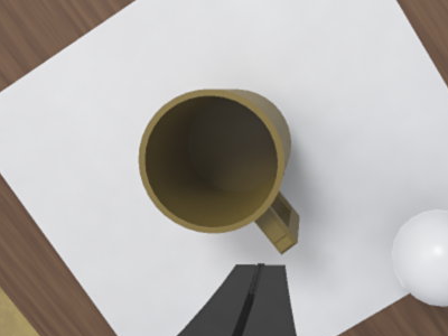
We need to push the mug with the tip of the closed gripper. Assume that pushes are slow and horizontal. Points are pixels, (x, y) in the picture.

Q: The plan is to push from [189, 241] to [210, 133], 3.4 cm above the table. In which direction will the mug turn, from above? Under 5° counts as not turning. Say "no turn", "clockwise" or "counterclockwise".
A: clockwise
